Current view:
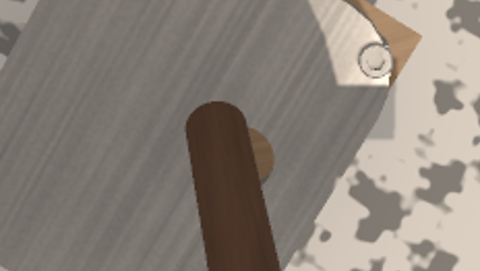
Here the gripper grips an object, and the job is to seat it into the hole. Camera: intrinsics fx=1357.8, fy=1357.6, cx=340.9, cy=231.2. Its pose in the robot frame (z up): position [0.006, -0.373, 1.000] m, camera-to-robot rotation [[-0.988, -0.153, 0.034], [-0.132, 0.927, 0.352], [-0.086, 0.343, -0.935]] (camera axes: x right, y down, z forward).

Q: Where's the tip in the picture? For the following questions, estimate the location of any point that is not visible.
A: (216, 127)
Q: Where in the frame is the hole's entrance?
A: (240, 159)
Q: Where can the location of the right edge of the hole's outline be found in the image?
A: (274, 159)
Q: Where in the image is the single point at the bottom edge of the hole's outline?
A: (241, 192)
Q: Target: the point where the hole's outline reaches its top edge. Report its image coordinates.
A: (239, 126)
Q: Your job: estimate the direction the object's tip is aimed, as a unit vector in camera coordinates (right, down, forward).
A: [-0.18, -0.59, 0.79]
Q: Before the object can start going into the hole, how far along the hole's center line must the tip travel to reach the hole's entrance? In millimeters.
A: Hard to tell from nearly end-on: about 5 to 29 mm. A look from the side would help.
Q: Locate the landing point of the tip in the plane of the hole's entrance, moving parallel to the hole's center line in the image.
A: (221, 119)
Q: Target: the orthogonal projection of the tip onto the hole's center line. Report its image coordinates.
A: (235, 168)
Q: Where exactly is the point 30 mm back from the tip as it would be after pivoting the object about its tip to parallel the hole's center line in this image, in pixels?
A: (193, 162)
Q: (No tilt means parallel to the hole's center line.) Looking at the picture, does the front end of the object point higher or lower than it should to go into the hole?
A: higher
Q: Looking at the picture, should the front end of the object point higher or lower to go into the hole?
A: lower
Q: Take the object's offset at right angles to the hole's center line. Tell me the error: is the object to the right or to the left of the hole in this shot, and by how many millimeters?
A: To the left, 3.1 millimeters
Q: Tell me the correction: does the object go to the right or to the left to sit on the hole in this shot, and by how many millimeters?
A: To the right, 3.1 millimeters
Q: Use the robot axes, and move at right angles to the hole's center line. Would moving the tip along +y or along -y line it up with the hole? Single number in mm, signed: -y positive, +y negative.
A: -6.2
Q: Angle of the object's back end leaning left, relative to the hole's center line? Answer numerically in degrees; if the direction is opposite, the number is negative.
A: -11
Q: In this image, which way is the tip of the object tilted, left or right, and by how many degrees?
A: Left, 11 degrees
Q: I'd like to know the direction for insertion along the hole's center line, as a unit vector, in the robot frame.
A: [0.05, 0.12, -0.99]
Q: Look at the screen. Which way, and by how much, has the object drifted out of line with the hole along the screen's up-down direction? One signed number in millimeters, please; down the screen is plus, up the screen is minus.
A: -6.8 mm
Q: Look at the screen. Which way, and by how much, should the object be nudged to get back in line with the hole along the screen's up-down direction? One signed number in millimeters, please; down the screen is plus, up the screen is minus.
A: +6.8 mm
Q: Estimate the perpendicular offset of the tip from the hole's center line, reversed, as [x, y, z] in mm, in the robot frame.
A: [-4.0, 6.2, 0.5]
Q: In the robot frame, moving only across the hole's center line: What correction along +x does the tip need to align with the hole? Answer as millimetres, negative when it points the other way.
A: -4.0
